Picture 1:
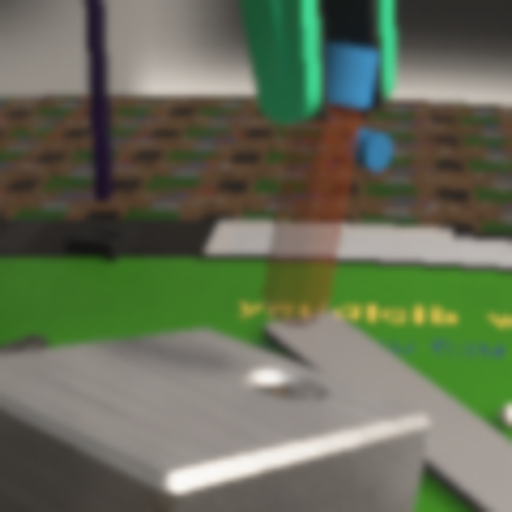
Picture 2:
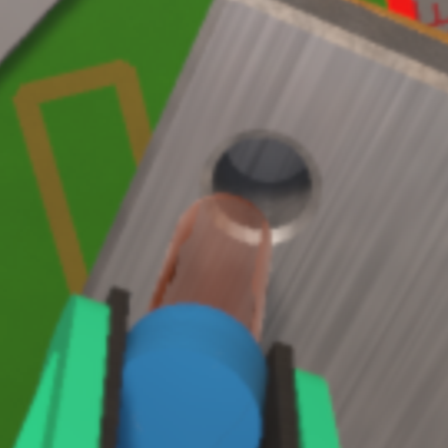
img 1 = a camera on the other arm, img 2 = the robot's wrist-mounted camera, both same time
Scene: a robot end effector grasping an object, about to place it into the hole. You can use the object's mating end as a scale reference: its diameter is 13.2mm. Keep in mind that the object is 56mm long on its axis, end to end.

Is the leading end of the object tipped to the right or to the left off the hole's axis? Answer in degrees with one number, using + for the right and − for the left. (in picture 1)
0

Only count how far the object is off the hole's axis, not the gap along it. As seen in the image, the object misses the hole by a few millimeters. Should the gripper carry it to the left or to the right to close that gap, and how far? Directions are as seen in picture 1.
To the right, 1 mm

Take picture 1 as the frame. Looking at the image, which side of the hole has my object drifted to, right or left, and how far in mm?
Left, 1 mm

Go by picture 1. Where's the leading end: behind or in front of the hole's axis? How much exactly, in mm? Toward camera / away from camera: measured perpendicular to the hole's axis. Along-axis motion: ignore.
Behind, 4 mm

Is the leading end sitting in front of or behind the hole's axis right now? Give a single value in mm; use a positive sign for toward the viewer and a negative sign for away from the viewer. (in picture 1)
-4
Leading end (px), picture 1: [291, 324]
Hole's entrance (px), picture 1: [286, 385]
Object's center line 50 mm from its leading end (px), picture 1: [333, 73]
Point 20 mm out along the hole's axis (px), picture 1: [302, 287]
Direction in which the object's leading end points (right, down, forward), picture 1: [-0.16, 0.91, 0.38]
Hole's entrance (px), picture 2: [260, 187]
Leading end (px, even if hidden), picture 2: [227, 226]
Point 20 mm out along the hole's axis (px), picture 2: [251, 236]
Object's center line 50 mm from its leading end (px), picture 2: [185, 395]
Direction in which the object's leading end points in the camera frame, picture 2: [0.22, -0.31, 0.93]
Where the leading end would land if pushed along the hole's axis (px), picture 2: [233, 200]
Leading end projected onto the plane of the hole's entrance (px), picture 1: [282, 379]

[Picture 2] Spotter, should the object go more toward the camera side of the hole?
Yes

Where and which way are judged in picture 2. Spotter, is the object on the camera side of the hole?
No
